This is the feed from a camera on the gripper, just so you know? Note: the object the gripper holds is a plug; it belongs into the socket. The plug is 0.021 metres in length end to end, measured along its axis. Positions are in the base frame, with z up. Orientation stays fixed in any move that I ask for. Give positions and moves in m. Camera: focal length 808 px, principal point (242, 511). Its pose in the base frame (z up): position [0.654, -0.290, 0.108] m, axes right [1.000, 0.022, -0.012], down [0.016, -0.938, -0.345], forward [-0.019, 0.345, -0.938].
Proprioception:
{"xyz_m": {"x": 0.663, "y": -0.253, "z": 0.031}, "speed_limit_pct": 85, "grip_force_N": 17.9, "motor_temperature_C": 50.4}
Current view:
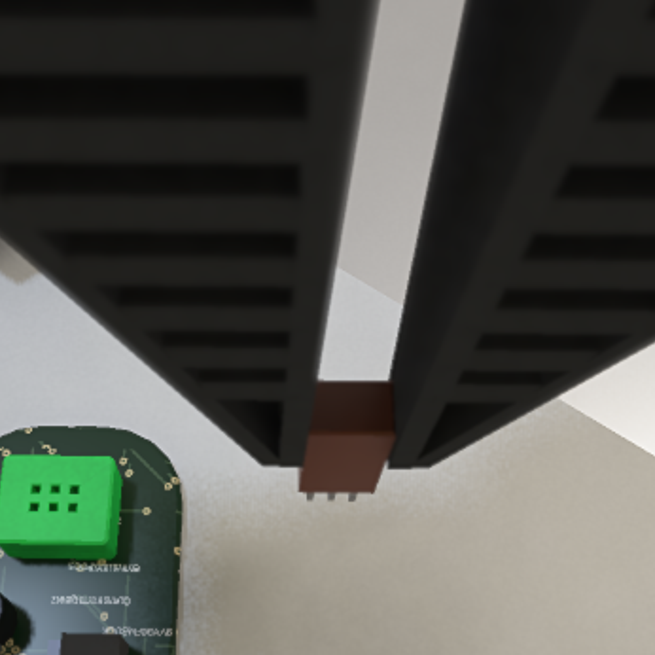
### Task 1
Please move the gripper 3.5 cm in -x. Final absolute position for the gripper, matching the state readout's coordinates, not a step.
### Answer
{"x": 0.628, "y": -0.253, "z": 0.031}
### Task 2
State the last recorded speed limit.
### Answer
85%
